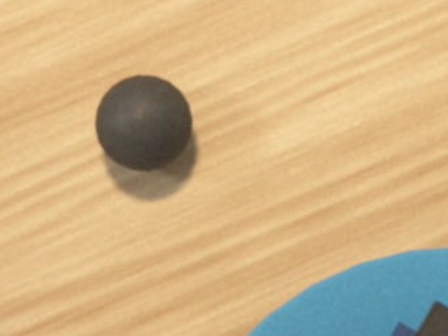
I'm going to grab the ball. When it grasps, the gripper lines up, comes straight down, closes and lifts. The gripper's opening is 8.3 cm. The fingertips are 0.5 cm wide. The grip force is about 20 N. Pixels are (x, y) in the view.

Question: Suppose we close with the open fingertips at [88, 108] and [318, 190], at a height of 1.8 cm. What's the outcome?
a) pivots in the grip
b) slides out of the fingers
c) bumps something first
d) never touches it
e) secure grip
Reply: e
